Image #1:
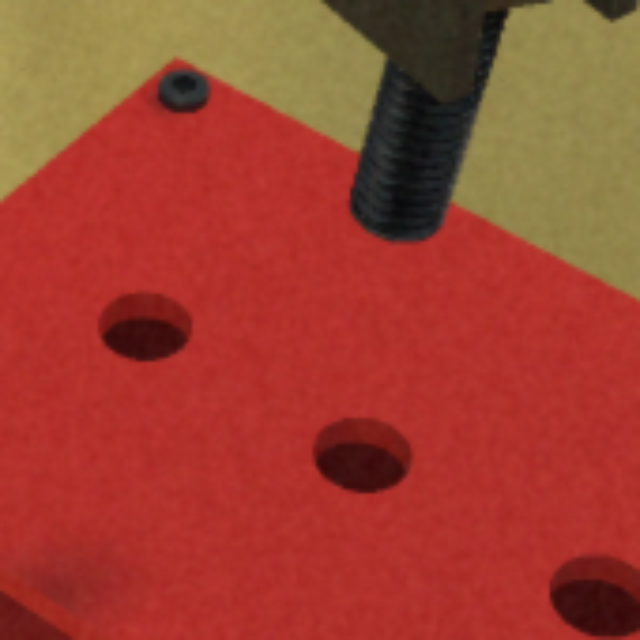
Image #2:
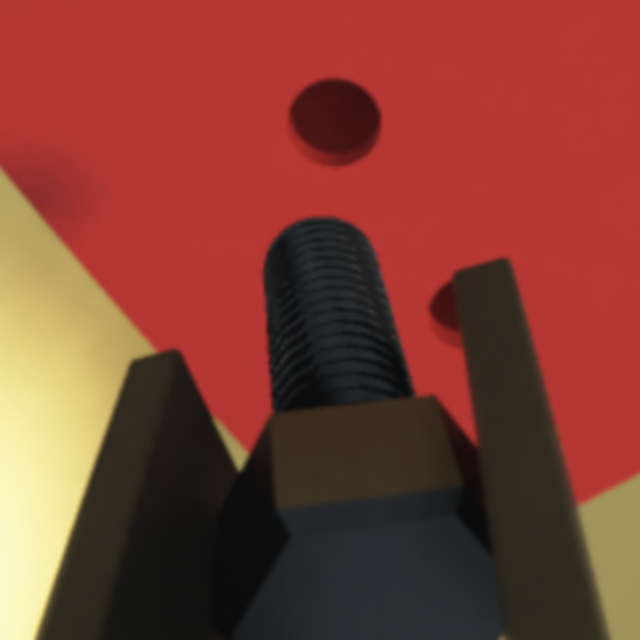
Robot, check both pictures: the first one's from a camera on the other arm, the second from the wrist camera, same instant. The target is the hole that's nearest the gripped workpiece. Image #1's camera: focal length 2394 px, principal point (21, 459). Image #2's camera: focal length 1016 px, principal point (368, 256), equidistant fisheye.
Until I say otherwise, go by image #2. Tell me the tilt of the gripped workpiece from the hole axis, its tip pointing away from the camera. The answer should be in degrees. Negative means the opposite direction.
1
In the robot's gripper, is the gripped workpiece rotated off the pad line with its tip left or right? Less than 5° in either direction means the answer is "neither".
left
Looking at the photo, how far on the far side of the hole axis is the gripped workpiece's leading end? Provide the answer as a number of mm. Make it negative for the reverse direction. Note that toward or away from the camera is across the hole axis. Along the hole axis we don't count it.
-0.4
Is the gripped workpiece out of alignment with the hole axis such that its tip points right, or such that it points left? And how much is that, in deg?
left, 7°
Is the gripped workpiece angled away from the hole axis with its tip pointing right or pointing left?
left
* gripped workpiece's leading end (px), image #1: (395, 212)
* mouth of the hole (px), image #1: (362, 454)
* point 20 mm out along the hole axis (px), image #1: (380, 332)
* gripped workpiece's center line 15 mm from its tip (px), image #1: (429, 96)
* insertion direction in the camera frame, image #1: [0.01, 0.65, 0.76]
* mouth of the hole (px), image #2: (334, 123)
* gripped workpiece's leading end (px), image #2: (320, 266)
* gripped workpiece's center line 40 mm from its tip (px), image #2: (381, 619)
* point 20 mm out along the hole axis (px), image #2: (328, 190)
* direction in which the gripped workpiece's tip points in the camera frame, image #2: [-0.12, -0.45, 0.89]
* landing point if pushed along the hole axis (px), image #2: (333, 120)
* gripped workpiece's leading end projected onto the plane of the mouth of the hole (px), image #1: (360, 452)
